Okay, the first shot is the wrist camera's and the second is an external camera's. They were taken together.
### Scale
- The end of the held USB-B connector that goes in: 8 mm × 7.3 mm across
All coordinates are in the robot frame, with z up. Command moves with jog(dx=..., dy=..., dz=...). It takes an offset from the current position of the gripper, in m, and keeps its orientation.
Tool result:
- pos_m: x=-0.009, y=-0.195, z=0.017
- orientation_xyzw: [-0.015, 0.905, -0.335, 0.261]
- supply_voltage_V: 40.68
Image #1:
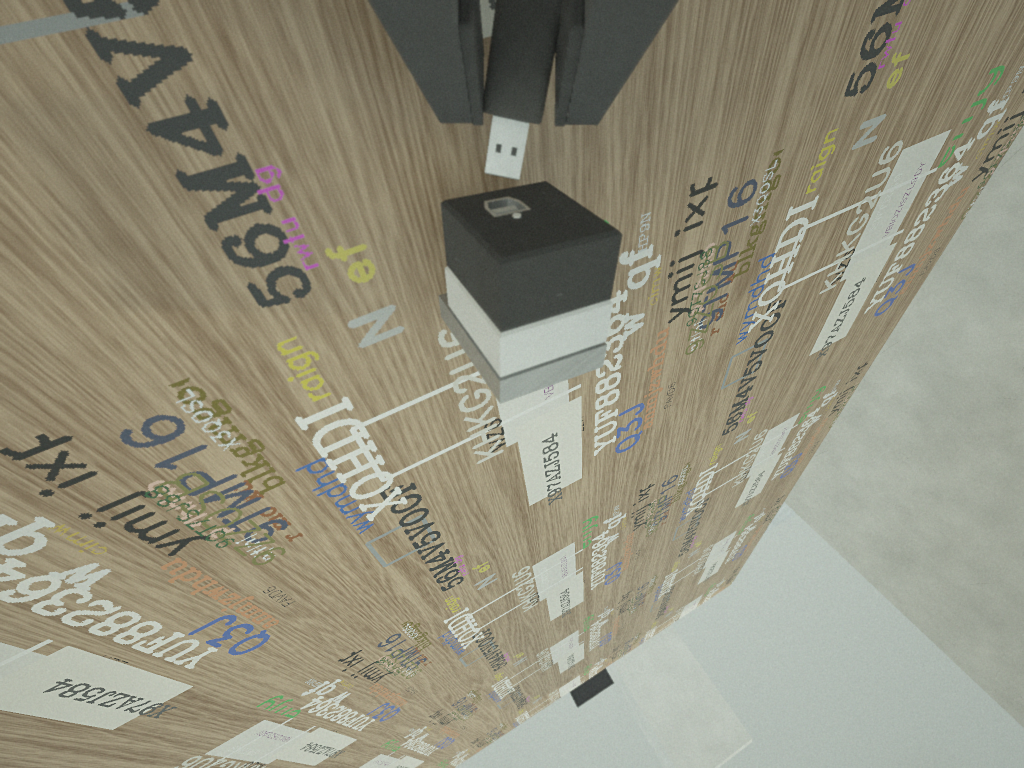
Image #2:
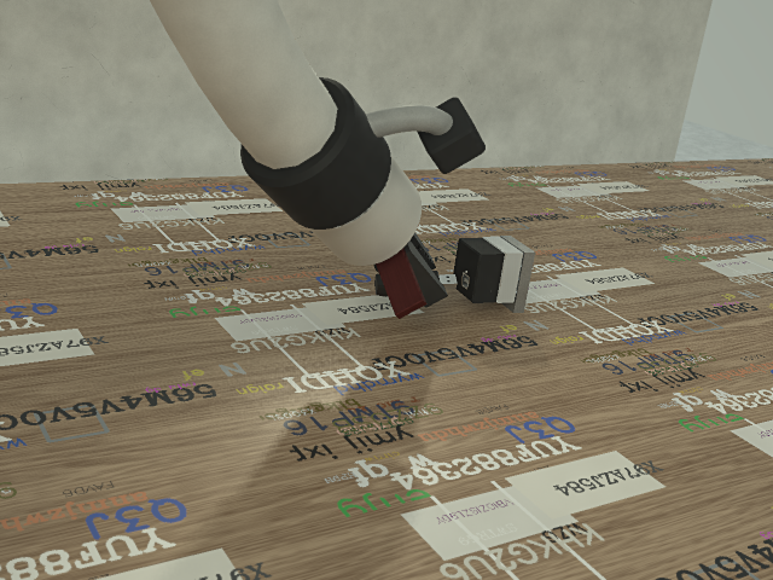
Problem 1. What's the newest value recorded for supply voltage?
40.68 V
